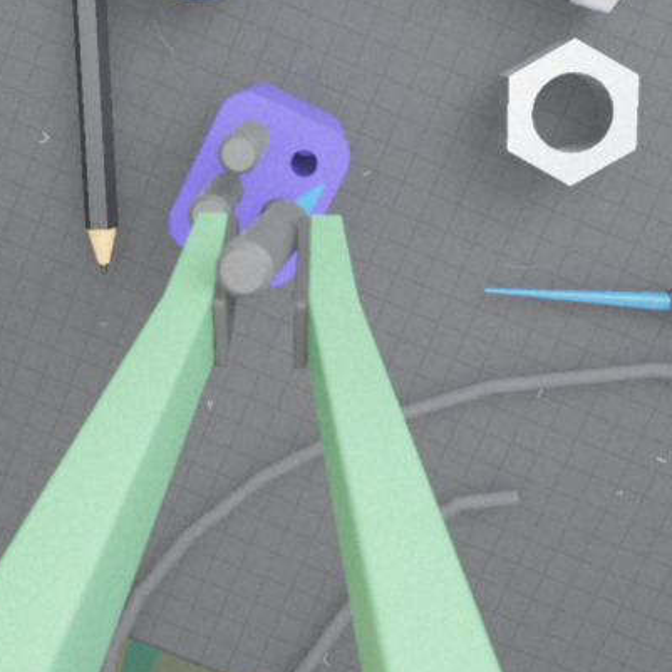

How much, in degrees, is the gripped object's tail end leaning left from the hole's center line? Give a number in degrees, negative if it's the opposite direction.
+7

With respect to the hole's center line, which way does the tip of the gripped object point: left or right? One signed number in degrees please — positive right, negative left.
+7

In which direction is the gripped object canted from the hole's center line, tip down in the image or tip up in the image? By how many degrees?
0 degrees

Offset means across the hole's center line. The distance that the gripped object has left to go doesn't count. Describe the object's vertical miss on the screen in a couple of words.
Too far down

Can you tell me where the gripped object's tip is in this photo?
(322, 185)

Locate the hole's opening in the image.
(304, 163)

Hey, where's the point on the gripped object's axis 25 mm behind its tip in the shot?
(306, 202)

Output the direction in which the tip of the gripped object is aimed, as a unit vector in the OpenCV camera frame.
[0.17, -0.16, 0.97]

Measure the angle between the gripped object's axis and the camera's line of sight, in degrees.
10

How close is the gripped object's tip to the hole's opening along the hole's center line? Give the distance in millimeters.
Hard to tell from nearly end-on: probably 0 to 11 mm. A side view would help.

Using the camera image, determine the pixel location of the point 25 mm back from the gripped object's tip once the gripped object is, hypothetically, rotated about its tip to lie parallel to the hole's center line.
(322, 201)

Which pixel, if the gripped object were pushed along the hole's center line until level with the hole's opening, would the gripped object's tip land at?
(322, 182)
